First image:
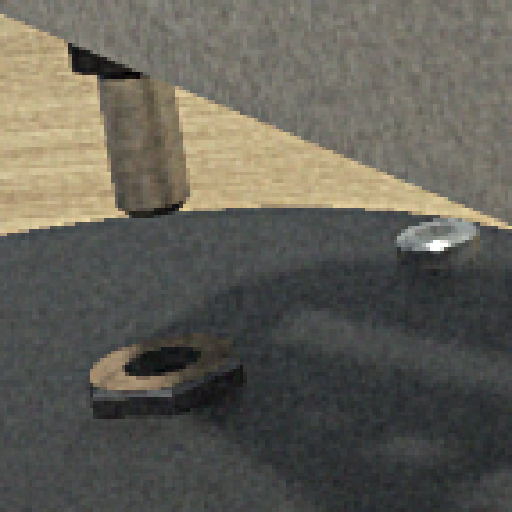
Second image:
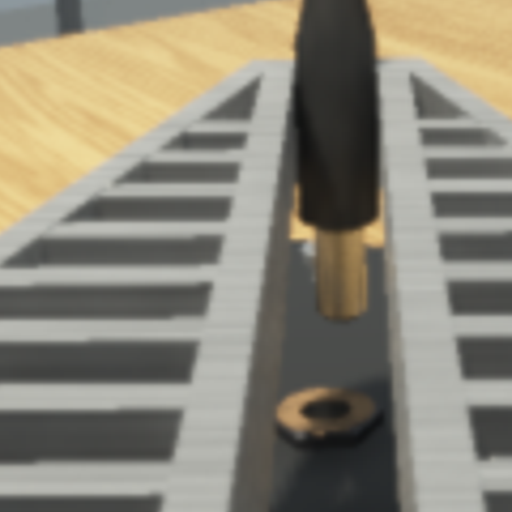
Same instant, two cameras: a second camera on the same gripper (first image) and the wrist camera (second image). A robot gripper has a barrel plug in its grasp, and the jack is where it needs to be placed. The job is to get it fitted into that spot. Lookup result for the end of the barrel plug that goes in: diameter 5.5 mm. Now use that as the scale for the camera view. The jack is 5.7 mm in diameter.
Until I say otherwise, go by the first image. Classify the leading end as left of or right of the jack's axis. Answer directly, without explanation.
Right

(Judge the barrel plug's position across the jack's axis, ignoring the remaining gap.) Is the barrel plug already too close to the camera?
No

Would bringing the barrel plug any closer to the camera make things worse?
No

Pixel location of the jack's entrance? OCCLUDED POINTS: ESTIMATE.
(161, 362)

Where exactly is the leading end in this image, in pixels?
(154, 210)

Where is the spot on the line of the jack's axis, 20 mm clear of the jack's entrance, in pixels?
(107, 90)

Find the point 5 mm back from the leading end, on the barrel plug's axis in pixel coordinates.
(144, 142)

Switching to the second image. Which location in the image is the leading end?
(341, 314)

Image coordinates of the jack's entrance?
(325, 409)

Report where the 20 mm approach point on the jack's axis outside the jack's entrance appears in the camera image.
(312, 232)

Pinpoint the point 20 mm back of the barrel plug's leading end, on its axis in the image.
(337, 135)

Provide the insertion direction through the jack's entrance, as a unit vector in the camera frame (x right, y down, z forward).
[0.07, 0.98, 0.17]

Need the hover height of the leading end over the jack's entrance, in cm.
1.04 cm

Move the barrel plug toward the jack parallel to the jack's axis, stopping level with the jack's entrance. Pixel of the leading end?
(347, 405)

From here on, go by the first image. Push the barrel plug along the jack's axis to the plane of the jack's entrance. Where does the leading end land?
(182, 348)
